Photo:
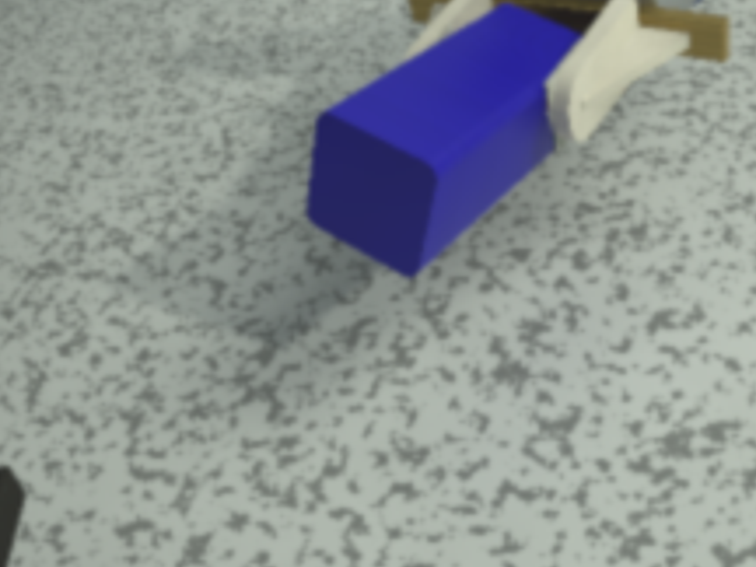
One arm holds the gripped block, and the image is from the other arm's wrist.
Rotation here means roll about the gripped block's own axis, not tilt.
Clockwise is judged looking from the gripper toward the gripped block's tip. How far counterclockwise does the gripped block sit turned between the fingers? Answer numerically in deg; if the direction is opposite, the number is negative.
17
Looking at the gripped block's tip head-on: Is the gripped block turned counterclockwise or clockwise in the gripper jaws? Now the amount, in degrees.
clockwise, 17°
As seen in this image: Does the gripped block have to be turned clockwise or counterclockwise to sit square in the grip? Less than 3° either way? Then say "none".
counterclockwise
